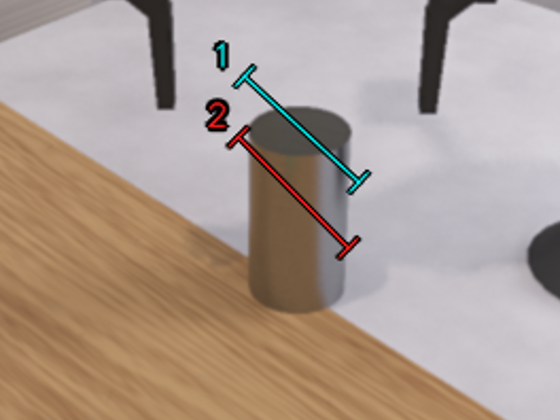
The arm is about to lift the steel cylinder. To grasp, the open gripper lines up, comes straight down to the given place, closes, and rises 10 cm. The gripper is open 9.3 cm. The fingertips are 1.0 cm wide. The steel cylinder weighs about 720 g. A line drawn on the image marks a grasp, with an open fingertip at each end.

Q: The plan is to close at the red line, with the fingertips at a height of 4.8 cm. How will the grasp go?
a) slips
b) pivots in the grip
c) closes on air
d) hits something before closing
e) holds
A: e
